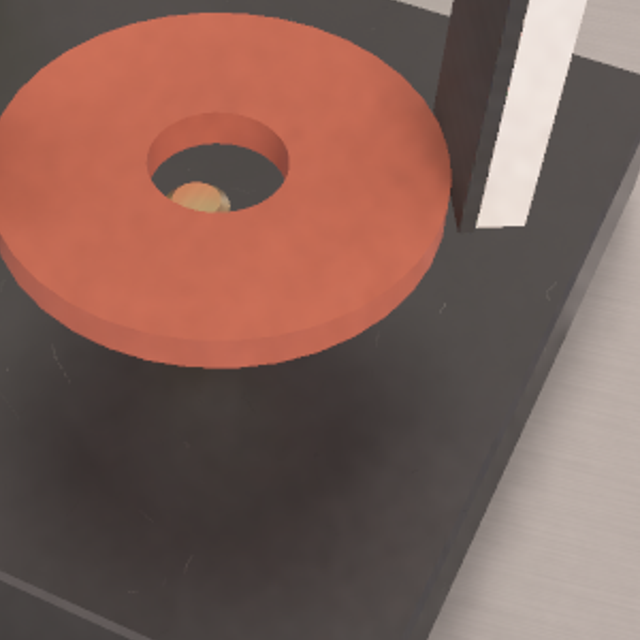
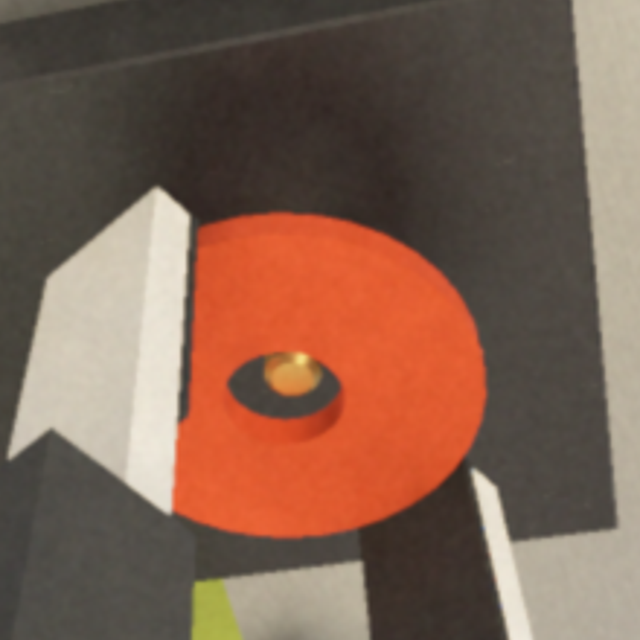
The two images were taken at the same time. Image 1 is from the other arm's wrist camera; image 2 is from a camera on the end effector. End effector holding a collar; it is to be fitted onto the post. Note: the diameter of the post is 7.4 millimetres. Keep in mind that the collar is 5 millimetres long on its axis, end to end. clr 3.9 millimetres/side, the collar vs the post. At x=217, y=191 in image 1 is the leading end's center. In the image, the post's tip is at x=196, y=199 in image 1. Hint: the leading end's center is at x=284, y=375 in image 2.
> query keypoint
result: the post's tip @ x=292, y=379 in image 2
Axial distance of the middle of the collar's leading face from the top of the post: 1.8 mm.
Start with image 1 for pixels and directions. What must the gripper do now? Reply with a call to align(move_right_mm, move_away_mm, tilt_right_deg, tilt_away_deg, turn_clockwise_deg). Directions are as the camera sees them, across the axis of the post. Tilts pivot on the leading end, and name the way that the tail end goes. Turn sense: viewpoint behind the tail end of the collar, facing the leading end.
align(-2.3, 0.5, 0, 0, 0)

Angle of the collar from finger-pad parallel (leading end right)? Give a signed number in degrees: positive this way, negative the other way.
0
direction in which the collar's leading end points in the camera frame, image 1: [0.00, 0.61, 0.79]
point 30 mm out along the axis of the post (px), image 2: x=290, y=558
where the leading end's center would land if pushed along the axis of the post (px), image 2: x=284, y=366
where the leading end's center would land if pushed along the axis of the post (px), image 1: x=217, y=203

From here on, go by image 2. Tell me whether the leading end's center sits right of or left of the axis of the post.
left
